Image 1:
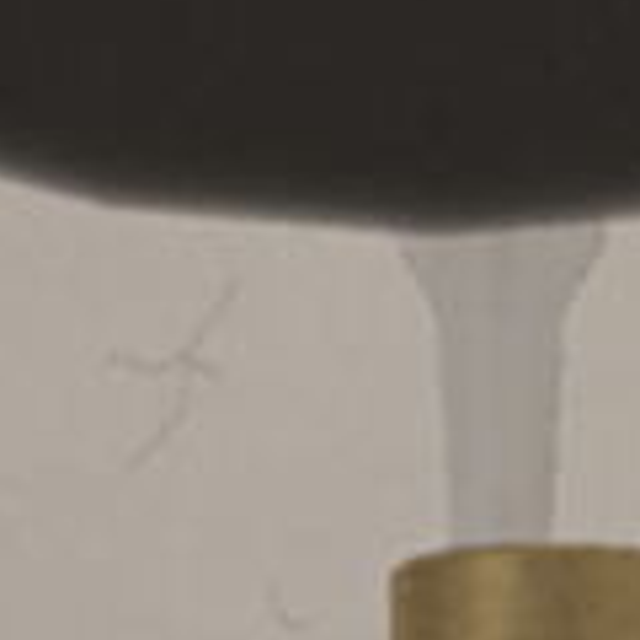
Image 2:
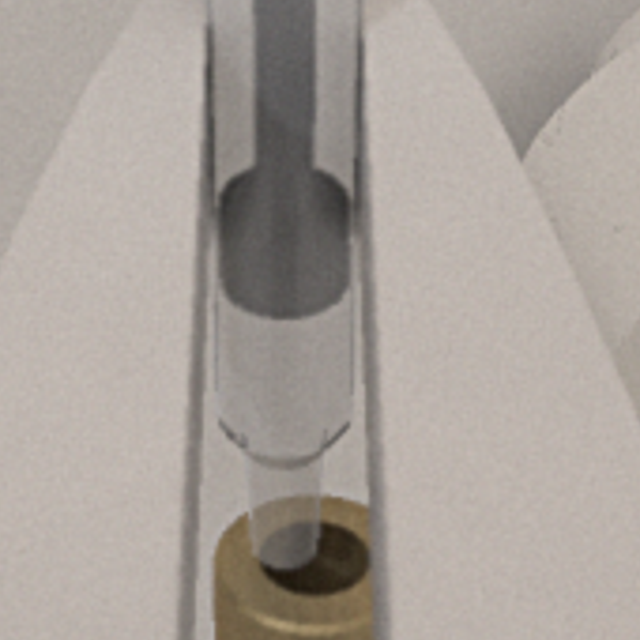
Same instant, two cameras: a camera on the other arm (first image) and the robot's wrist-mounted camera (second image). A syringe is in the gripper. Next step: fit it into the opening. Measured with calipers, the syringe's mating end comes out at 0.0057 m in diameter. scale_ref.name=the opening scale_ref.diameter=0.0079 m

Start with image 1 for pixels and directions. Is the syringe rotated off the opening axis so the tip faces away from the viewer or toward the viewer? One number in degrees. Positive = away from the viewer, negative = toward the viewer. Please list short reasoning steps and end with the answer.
Tip at [501, 547]
10 mm back along its center line: [500, 318]
If it were straight, that would be at [501, 322]
The difference has a component of 5.7 px toward the viewer
At about 5.3 px/mm, that's 5.7 / 5.3 = 1.1 mm
Its tail end leans asin(1.1 / 10) = 6° that way, so its tip points away from the viewer
Answer: 6

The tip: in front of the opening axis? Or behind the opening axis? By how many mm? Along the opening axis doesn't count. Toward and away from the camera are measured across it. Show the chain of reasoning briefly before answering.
Image 1: tip at [501, 547], opening at [549, 568]
Image 2: tip at [284, 543], opening at [314, 557]
Let g be the gap along the axis, d the offset away from image 1's camera, and s the offset to the right in image 1
s ≈ -2.2 mm
In image 1 it looks 0.9 mm out along the axis: 0.99 g - 0.16 d = 0.9
In image 2 it looks 0.9 mm out along the axis: 0.75 g + 0.66 d + 0.02 s = 0.9
Solving: g = 1.0 mm, d = 0.3 mm
Answer: 0.3 mm behind
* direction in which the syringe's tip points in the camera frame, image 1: [0.00, 0.99, 0.11]
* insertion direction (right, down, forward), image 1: [0.00, 1.00, 0.00]
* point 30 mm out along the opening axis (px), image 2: [319, 198]
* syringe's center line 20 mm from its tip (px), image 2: [284, 331]
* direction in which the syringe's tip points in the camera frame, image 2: [0.02, 0.82, 0.58]
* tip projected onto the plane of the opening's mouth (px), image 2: [284, 554]
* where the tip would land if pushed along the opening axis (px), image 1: [501, 569]

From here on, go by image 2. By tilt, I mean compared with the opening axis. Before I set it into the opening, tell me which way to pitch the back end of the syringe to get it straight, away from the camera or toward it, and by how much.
Away from the camera by 6°

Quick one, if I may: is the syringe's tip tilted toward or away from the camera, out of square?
Away

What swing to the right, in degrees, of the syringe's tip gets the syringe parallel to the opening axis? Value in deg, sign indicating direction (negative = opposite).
0
